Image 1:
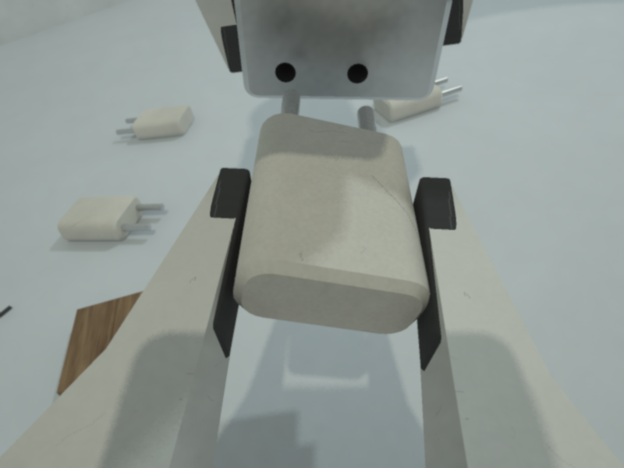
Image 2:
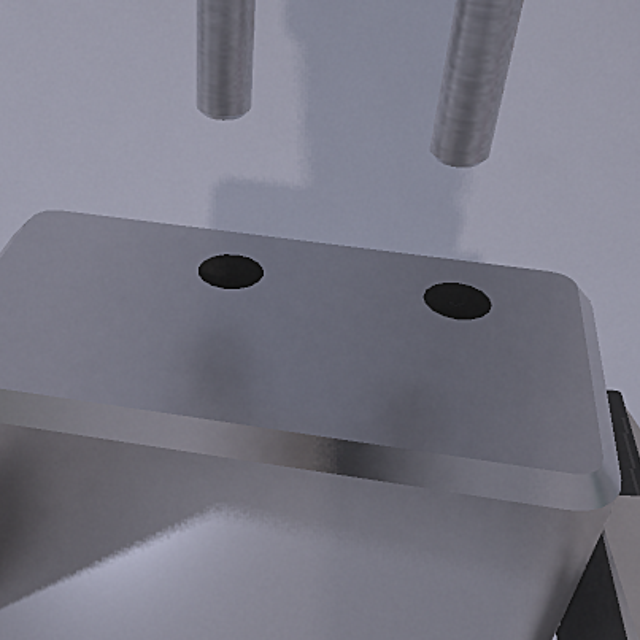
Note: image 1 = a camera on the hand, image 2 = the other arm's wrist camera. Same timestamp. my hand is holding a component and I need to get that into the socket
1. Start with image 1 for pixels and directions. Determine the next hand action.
Tilt the component's back end 2° to the near side, pivoting on its tip. Turn it 13° counterclockwise, as seen from its back end. Shift the component 2.0 mm left and 2.4 mm to the near side. Then slide it straight in.

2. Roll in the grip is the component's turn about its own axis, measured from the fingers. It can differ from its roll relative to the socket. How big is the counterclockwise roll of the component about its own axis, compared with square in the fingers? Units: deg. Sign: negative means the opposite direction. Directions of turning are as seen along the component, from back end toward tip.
-13
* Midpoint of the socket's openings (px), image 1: (321, 73)
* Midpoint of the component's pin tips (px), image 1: (329, 104)
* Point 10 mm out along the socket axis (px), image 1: (321, 91)
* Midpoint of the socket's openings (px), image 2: (342, 285)
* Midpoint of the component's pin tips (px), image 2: (336, 134)
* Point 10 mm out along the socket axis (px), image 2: (357, 171)
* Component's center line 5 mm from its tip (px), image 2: (343, 66)
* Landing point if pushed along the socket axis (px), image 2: (321, 267)
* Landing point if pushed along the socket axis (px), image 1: (329, 81)
